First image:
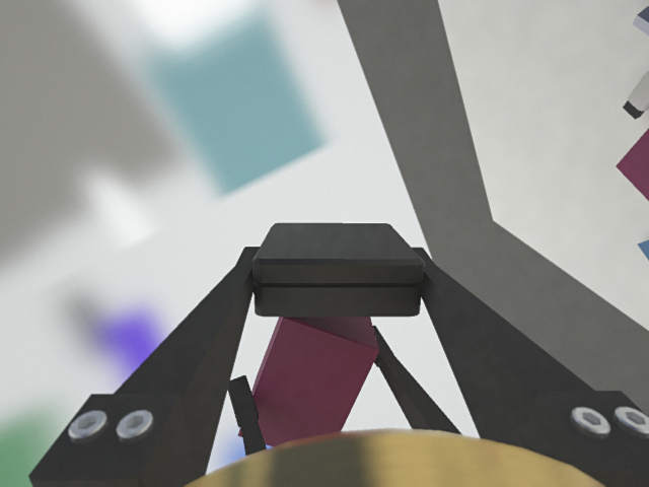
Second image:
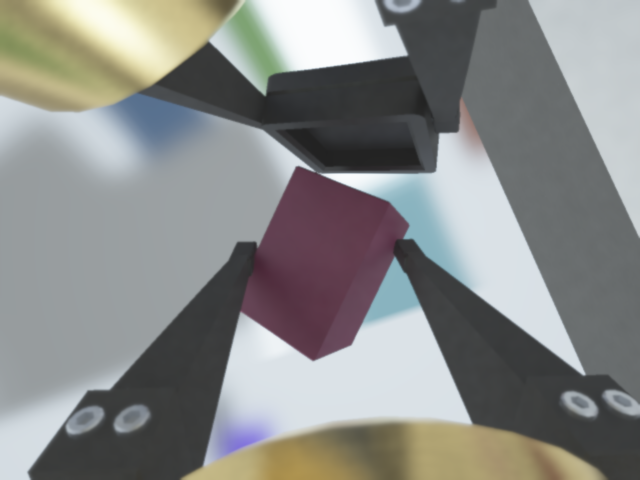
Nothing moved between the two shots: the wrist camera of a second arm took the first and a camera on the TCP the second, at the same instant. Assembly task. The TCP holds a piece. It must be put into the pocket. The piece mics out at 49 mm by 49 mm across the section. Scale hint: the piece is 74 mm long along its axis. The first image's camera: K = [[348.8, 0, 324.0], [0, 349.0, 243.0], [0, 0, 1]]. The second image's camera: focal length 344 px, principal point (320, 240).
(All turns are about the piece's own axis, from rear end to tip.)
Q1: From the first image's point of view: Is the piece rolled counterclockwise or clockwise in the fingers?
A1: clockwise
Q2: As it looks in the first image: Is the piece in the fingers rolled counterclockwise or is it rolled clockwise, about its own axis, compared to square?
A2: clockwise
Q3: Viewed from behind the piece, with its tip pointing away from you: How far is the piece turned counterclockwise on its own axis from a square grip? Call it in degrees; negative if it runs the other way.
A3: 28.5
